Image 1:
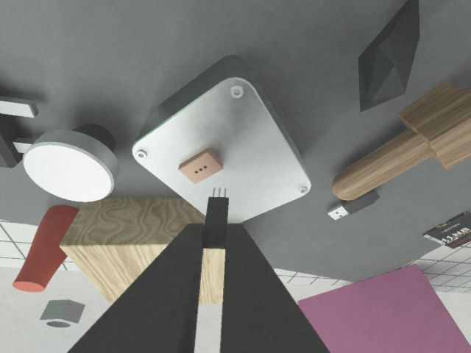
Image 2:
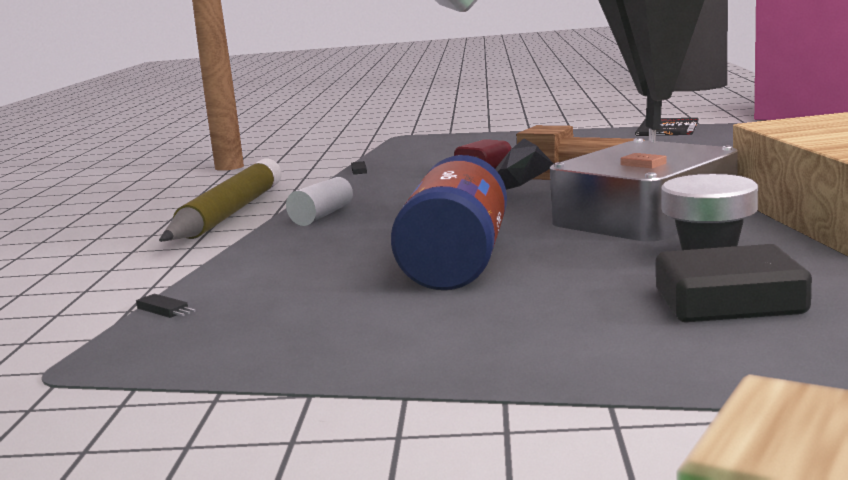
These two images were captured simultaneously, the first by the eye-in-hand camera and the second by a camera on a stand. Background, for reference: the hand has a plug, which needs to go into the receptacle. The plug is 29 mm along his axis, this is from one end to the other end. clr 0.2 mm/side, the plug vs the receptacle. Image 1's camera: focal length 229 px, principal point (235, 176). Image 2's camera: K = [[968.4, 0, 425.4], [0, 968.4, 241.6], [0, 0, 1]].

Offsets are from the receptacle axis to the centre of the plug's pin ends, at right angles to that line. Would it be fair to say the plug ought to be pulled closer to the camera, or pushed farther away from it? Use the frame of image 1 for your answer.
pulled

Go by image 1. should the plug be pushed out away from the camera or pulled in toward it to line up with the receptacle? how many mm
pulled in toward the camera, 6.7 mm

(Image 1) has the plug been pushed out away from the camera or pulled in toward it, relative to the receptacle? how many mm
pushed out away from the camera, 6.7 mm

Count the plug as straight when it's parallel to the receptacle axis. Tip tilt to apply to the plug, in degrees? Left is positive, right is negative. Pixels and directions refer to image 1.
+4.0°

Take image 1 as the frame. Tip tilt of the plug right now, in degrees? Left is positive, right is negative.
-4.0°

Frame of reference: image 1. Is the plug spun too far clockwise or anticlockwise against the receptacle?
clockwise

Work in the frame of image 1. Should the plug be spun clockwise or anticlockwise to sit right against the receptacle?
anticlockwise

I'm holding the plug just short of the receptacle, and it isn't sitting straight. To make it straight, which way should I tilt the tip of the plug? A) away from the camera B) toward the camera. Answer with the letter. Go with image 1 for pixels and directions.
A

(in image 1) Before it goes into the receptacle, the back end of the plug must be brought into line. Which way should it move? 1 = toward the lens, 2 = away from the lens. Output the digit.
1

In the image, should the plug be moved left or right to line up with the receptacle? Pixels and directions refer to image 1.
Left

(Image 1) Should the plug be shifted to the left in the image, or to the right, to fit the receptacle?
It should be shifted to the left.
